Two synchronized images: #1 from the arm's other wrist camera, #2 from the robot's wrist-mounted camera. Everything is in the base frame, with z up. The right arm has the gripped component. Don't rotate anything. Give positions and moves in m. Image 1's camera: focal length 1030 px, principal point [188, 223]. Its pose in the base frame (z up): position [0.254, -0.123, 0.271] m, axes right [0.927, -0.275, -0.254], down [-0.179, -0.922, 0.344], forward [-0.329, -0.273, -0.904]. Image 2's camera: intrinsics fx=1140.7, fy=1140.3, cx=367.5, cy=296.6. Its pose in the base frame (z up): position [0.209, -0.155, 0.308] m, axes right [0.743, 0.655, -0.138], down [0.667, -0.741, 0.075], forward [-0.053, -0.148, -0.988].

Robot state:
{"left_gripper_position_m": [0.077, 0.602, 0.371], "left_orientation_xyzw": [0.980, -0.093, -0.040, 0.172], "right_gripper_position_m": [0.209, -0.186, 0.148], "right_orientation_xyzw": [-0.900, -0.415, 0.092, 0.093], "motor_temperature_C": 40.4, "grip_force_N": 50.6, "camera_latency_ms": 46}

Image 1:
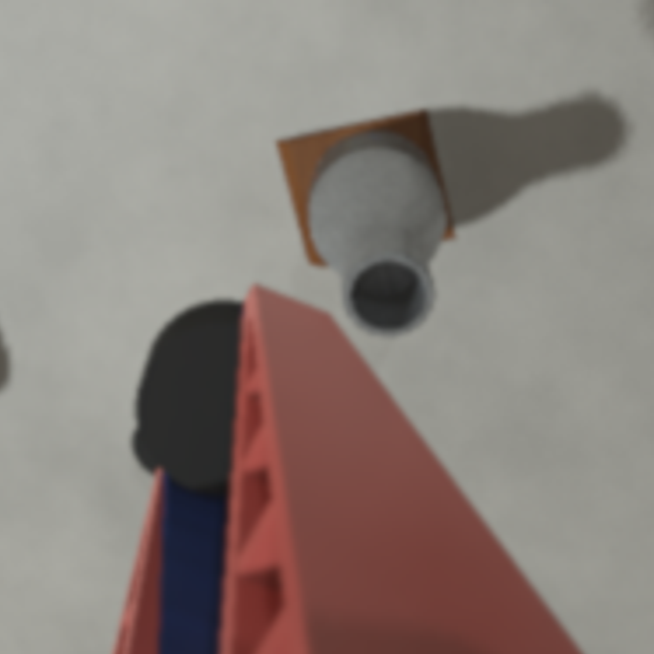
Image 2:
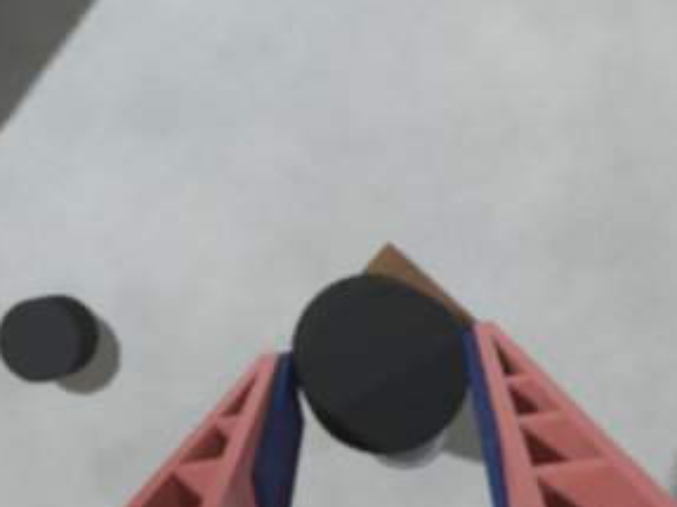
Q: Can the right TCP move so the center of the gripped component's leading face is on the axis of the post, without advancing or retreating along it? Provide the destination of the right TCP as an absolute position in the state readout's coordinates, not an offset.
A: [0.232, -0.205, 0.145]
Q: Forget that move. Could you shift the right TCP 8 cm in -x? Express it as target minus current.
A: [-0.080, 0.000, 0.000]
